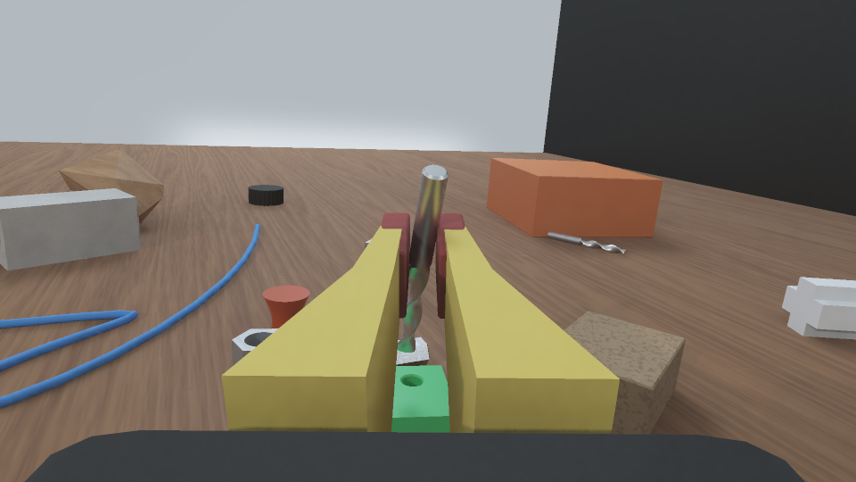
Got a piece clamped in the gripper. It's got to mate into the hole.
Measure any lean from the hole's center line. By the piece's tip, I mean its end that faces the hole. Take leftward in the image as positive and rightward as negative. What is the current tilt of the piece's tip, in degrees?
4°
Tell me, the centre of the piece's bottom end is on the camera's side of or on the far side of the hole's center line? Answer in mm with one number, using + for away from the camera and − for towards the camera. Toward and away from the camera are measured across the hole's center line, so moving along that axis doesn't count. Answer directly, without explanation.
-3
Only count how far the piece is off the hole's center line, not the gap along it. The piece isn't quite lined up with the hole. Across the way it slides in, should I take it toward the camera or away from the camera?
away
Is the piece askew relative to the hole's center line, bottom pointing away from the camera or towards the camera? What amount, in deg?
away, 23°
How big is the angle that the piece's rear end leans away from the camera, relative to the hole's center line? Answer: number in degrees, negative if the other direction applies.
-23
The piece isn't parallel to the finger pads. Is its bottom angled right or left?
left
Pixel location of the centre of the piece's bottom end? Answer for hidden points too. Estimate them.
x=405, y=348
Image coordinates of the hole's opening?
x=412, y=380
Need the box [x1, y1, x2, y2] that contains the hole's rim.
[401, 374, 422, 385]
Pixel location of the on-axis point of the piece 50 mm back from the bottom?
x=428, y=215
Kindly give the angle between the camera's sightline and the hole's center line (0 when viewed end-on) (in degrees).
60°
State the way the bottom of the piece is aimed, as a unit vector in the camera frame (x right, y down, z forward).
[-0.14, 0.77, 0.62]
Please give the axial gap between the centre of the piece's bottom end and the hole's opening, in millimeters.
12 mm
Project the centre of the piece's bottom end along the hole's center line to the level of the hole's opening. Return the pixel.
x=402, y=385
